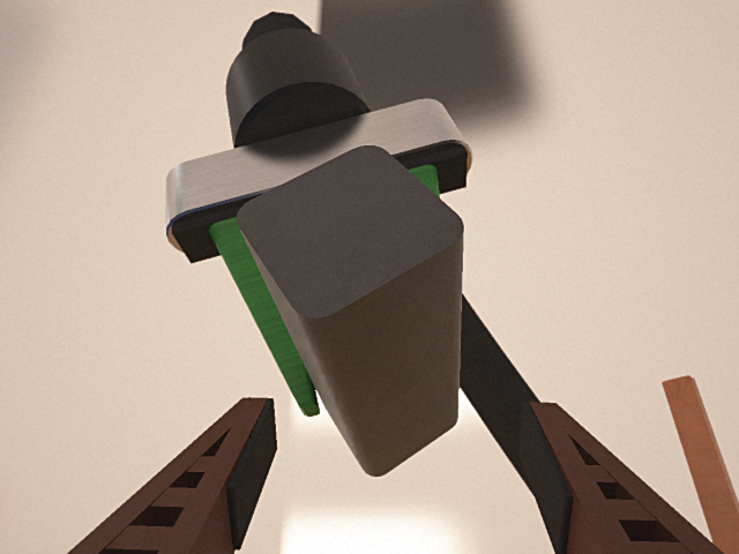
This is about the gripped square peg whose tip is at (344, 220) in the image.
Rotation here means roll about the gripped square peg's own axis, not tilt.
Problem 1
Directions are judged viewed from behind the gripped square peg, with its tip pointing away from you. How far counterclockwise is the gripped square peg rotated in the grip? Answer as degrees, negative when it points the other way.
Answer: -17
